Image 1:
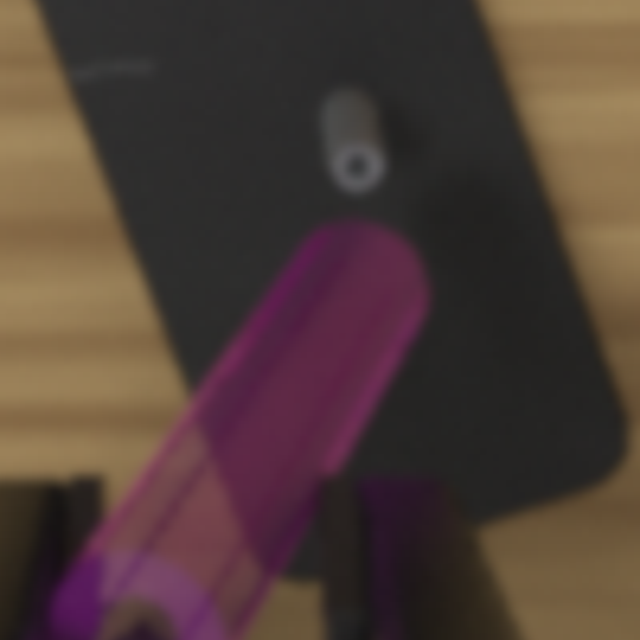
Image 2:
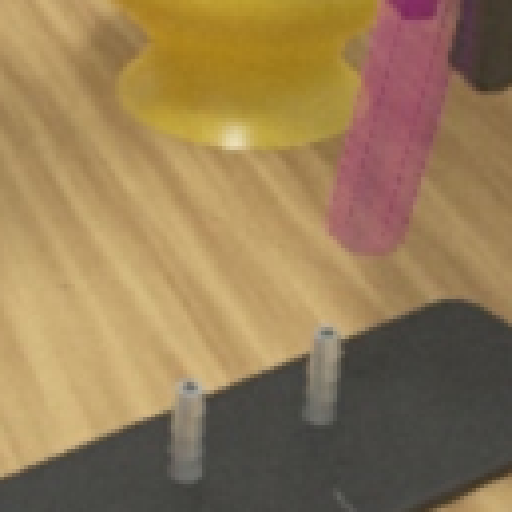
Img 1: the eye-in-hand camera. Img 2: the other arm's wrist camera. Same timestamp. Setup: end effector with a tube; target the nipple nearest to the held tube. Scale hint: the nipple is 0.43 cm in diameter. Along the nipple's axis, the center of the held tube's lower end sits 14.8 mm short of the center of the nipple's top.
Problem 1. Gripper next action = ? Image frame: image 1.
Swing the tube's back end 16 degrees right and 3 degrees to the far side, pivoting on its leading end. Shift the tube 0.0011 m right and 0.0034 m to the near side. Then slide it straight on.
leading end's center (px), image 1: [360, 285]
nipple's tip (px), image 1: [358, 167]
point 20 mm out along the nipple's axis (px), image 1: [373, 265]
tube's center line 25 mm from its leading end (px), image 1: [269, 429]
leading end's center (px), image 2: [365, 230]
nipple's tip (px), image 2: [327, 332]
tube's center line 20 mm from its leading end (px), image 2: [397, 109]
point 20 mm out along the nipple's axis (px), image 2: [340, 194]
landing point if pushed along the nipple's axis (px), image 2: [354, 331]
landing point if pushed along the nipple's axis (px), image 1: [350, 211]
